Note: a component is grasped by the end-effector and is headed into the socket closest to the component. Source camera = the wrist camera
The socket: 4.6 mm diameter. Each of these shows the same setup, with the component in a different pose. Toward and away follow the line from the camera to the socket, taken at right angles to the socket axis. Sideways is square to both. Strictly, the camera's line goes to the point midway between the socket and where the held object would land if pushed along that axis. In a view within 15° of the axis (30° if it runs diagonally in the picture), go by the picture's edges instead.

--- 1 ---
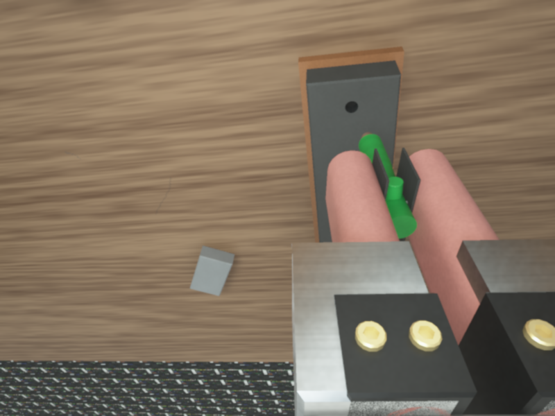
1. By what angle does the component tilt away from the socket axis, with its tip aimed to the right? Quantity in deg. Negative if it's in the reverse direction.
-4.7
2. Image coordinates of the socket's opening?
(351, 107)
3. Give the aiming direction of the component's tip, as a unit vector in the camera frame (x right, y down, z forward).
[0.01, -0.63, 0.77]

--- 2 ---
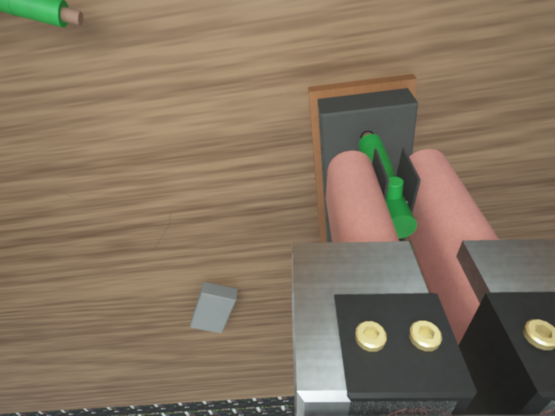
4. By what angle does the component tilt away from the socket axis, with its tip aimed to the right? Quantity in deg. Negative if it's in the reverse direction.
0.0
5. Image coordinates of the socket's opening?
(367, 136)
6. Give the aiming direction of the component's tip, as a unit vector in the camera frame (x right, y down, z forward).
[0.01, -0.63, 0.77]

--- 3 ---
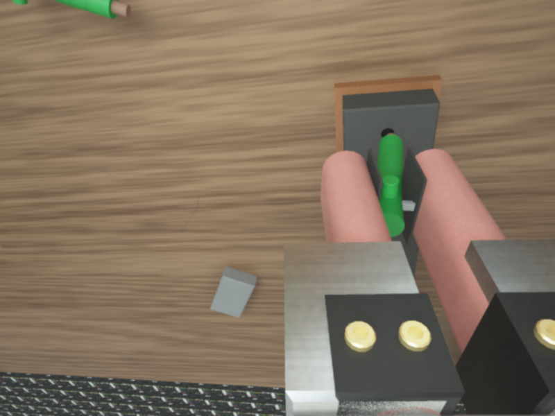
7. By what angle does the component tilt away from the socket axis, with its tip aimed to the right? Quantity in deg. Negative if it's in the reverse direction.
+6.5
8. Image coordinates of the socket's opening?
(387, 133)
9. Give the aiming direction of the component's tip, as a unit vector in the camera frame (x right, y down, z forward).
[0.25, -0.61, 0.75]

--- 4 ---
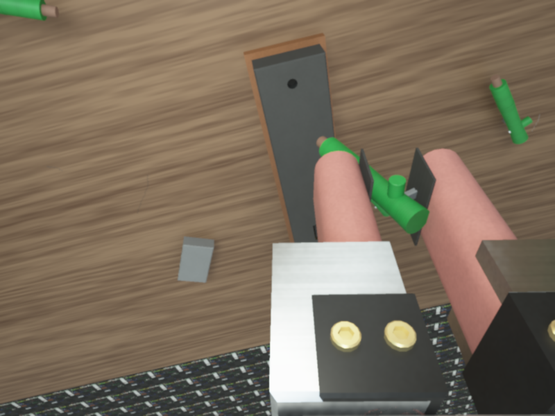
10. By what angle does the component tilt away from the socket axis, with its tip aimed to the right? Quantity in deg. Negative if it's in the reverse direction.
-18.4
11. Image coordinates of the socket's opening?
(292, 83)
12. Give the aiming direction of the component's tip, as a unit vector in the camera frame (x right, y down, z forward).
[-0.45, -0.56, 0.69]

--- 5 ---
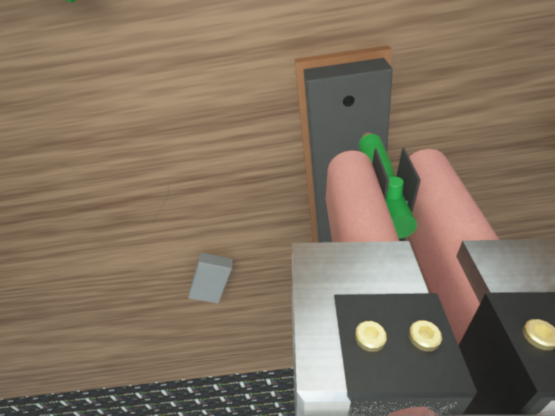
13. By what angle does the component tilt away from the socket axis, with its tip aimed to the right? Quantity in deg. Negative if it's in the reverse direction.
+2.0
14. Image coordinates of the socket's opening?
(348, 101)
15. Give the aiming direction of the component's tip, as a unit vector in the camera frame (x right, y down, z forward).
[0.01, -0.63, 0.77]

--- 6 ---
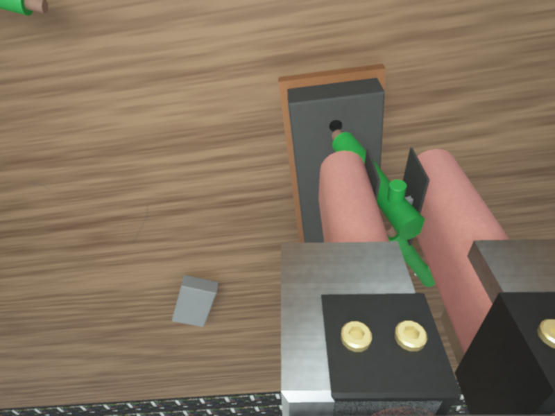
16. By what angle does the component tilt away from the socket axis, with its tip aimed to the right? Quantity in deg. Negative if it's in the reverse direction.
-16.0
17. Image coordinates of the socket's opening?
(335, 125)
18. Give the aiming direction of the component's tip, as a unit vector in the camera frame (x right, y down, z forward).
[-0.31, -0.65, 0.69]

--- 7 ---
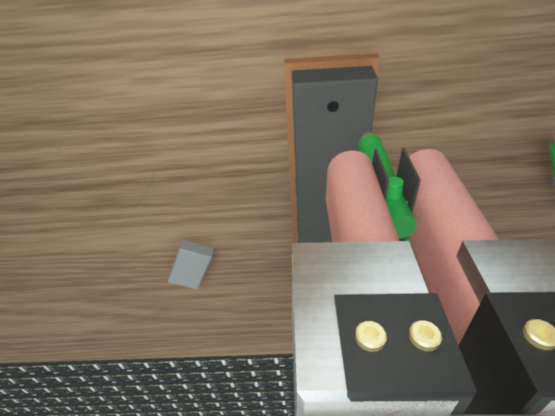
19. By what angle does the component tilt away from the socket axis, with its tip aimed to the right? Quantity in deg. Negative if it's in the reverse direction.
-0.9
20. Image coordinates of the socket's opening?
(333, 106)
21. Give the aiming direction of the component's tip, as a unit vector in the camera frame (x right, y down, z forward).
[0.01, -0.63, 0.77]

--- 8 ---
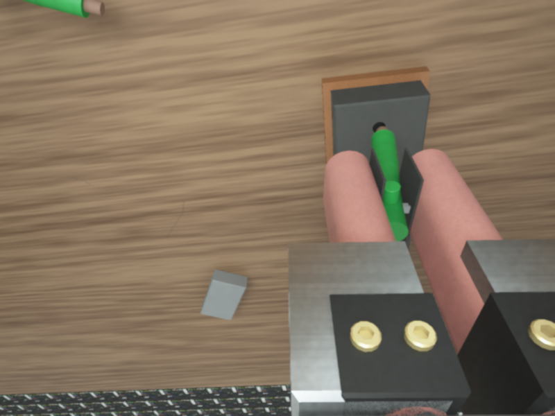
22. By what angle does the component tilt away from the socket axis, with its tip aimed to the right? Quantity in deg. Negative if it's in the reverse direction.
+7.8
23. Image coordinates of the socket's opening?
(379, 127)
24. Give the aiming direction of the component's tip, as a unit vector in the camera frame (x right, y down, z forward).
[0.15, -0.70, 0.70]
